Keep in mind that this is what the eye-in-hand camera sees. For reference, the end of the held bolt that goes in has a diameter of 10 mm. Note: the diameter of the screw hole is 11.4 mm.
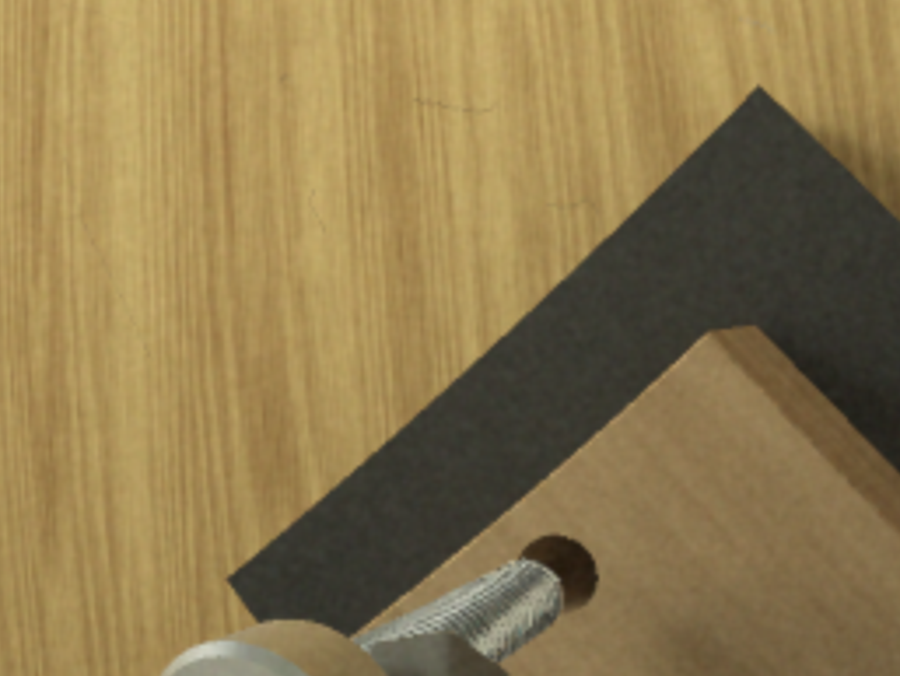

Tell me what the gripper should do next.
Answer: It's lined up and straight, so slide it straight in.
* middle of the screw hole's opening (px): (556, 575)
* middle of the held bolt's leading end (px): (526, 596)
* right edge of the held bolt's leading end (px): (564, 598)
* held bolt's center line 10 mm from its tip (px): (497, 613)
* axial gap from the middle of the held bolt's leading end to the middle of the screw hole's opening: 12 mm
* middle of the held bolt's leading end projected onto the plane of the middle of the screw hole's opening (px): (556, 576)
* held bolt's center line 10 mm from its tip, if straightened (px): (498, 614)
